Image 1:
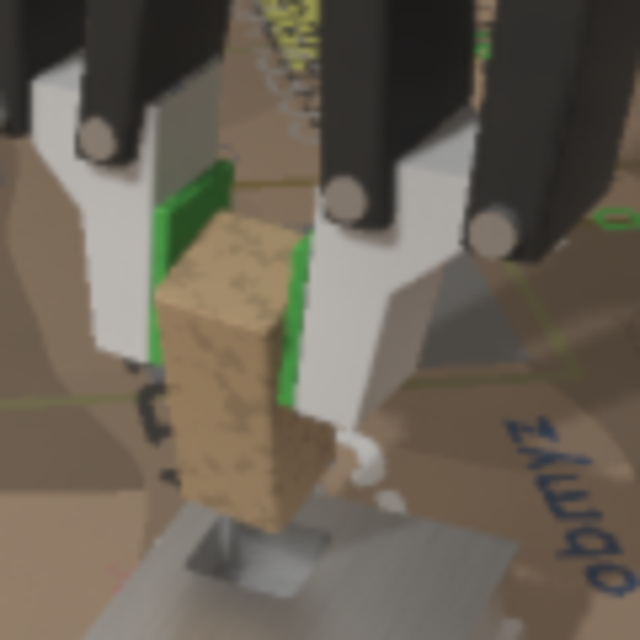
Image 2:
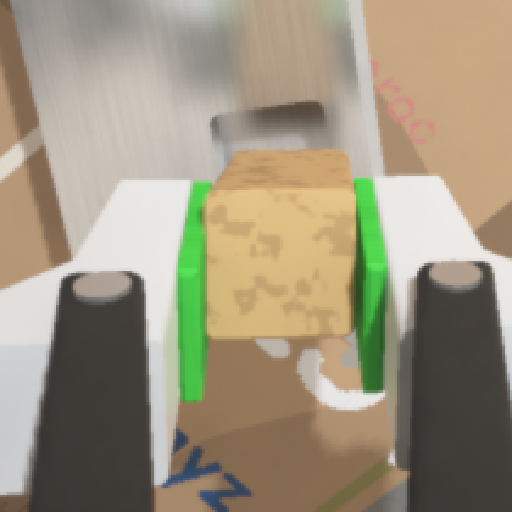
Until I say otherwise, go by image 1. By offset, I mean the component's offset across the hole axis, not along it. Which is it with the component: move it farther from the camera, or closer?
Move it closer to the camera, 3.0 mm.
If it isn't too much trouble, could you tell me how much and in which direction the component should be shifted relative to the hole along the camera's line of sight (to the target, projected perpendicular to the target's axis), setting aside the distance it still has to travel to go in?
3.0 mm toward the camera
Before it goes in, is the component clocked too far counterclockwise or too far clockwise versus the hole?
clockwise
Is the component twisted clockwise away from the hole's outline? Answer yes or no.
Yes
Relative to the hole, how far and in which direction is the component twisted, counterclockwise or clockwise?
It's twisted 8° clockwise.
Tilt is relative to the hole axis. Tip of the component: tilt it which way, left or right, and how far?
6° to the left
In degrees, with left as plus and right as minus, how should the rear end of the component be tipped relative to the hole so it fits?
-6°
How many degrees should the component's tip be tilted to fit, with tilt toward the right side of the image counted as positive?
-6°
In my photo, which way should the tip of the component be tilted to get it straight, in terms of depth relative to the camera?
Toward the camera
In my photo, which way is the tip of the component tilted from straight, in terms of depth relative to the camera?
Away from the camera
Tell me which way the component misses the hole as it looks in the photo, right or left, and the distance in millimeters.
Left, 0.9 millimeters
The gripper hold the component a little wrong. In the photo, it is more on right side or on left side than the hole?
Left side
